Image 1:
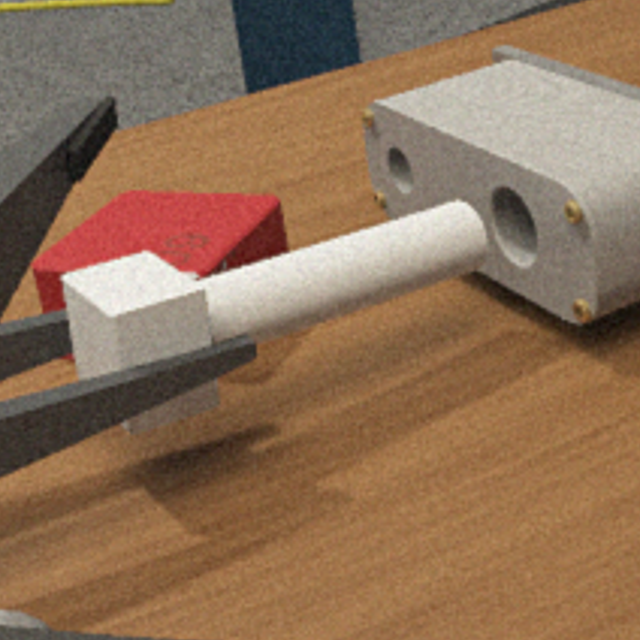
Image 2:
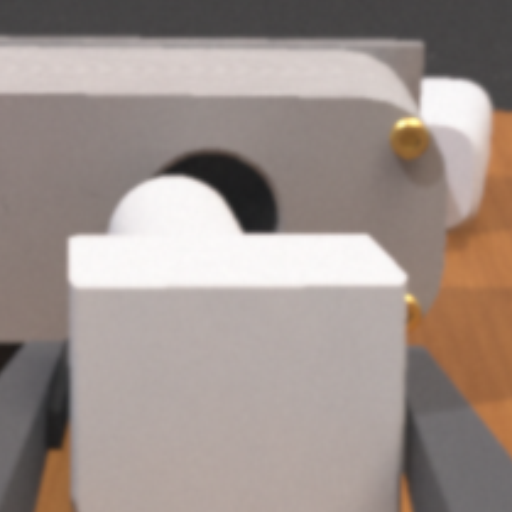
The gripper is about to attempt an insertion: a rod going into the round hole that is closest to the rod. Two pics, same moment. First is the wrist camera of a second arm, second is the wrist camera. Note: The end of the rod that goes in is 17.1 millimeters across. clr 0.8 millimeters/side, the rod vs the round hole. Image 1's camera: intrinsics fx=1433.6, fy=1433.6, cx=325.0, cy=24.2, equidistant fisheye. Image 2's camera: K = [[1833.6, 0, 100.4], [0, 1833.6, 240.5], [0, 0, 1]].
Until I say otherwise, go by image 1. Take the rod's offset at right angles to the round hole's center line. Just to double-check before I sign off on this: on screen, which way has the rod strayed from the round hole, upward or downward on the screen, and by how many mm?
Upward, 2 mm
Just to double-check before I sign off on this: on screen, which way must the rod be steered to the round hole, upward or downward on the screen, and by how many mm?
Downward, 2 mm
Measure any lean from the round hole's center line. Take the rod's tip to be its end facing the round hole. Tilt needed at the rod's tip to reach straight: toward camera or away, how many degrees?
Toward, 6°
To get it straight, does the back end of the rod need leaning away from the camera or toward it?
Away from the camera
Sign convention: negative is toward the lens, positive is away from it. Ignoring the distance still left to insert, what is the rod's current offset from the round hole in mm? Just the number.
5
